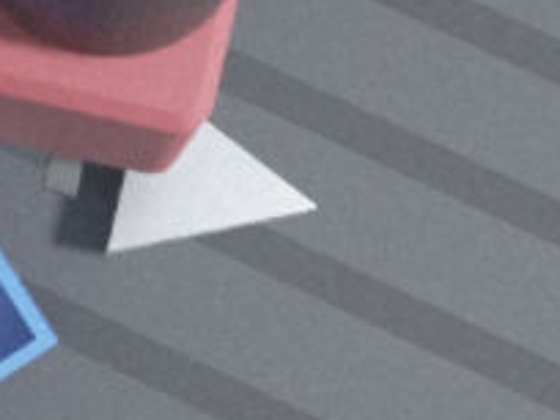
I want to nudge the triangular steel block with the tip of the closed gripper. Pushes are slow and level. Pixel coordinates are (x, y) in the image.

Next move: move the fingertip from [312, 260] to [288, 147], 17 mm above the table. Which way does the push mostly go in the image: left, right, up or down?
up

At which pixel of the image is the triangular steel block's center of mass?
[187, 182]

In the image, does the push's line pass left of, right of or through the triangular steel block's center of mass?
Right of it

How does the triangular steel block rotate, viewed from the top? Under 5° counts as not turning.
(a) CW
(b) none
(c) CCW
c
